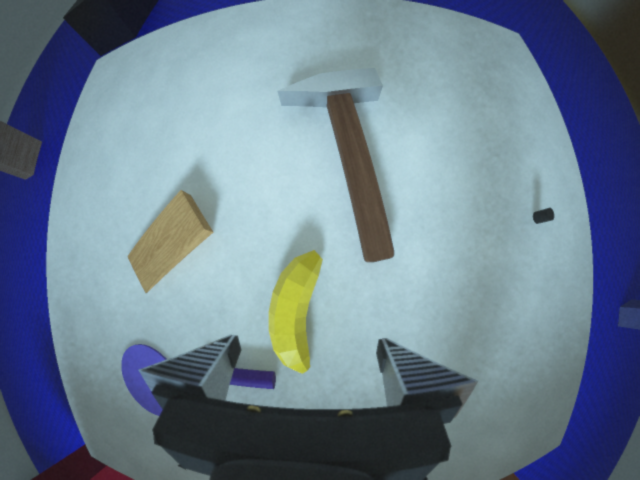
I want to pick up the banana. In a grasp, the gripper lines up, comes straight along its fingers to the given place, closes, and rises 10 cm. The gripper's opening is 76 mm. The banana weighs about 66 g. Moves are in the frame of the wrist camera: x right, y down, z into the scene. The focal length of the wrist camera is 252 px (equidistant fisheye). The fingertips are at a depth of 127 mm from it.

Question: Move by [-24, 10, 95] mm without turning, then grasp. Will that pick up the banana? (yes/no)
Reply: yes

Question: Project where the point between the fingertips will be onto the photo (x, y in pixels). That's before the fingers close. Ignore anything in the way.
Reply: [286, 314]

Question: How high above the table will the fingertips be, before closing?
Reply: 10 mm
